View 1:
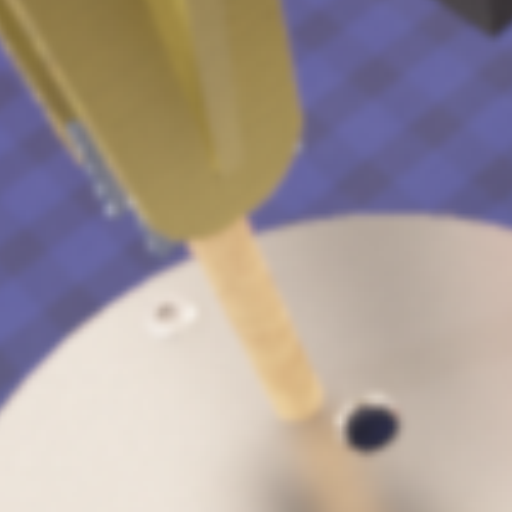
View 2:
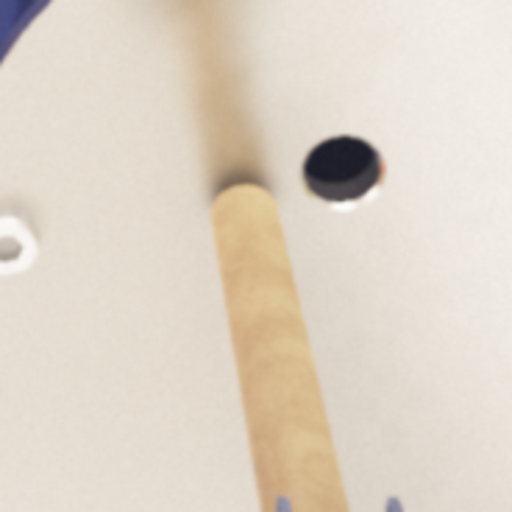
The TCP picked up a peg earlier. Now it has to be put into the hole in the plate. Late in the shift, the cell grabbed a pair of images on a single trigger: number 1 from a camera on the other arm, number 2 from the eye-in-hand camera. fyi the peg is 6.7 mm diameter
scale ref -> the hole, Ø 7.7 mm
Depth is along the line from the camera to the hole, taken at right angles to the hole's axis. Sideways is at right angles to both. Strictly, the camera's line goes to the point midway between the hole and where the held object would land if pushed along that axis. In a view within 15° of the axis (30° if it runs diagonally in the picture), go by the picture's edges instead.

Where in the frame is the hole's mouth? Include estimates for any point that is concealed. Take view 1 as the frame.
(369, 425)
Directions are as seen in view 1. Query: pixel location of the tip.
(297, 397)
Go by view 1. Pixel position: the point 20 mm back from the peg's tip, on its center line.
(261, 322)
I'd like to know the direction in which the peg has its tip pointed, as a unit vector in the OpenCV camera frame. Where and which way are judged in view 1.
[0.09, 0.54, 0.84]
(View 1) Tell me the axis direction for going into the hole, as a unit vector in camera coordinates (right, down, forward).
[0.09, 0.54, 0.84]
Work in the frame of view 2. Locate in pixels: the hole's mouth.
(343, 172)
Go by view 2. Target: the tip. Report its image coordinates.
(244, 214)
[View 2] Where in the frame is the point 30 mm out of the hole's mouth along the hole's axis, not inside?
(410, 387)
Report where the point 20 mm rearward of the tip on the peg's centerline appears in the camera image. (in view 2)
(272, 353)
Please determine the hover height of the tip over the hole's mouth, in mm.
1.2 mm
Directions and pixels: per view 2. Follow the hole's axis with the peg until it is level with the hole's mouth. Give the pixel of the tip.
(242, 207)
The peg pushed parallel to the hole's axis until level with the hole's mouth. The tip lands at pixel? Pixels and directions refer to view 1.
(299, 402)
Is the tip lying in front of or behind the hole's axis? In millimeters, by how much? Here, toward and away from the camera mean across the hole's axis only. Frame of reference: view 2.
Behind, 1.3 mm
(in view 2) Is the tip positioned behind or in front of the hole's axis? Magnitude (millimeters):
Behind, 1.3 mm
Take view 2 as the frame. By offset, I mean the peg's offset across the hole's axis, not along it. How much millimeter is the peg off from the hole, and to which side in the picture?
10.4 mm to the left
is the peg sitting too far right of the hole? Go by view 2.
no
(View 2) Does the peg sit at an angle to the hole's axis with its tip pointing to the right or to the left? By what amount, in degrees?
0.0°
